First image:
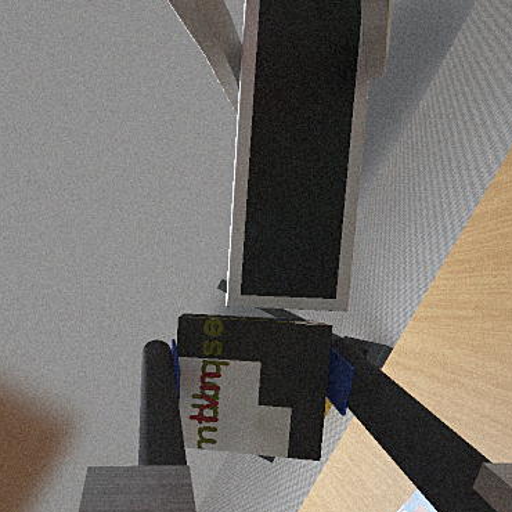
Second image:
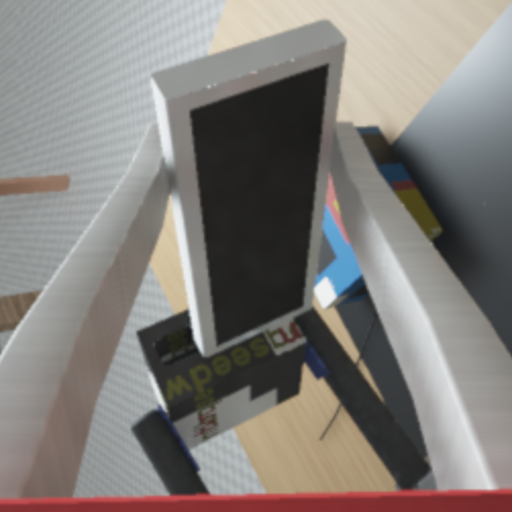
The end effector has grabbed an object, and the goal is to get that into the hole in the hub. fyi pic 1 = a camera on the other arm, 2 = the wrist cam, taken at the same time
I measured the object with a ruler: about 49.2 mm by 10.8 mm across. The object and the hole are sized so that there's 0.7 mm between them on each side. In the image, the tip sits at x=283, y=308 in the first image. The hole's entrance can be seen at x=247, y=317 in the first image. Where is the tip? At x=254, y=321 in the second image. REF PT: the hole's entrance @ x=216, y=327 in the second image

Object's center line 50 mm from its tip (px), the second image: x=254, y=252
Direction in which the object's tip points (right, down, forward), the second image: [0.00, 0.64, 0.77]
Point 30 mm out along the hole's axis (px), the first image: x=252, y=251
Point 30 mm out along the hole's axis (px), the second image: x=212, y=290

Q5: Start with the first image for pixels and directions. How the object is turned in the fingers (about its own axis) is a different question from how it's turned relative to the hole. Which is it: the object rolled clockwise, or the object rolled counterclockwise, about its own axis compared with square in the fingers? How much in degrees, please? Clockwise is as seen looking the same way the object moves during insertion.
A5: Counterclockwise, 26 degrees
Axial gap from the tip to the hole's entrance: 5.2 mm
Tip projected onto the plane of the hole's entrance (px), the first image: x=283, y=320
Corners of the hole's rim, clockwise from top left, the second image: x=153, y=341, x=264, y=291, x=277, y=314, x=164, y=367

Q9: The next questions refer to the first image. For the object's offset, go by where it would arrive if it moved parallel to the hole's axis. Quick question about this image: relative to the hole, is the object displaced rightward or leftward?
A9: It's displaced rightward.
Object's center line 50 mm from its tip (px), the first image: x=293, y=189
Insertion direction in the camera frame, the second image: [0.00, 0.64, 0.77]

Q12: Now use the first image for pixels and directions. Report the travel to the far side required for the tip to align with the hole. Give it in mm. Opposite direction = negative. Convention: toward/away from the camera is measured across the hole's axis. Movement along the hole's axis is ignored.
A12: 4.9

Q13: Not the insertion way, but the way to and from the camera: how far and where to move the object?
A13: 4.9 mm farther from the camera
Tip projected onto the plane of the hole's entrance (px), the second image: x=254, y=327
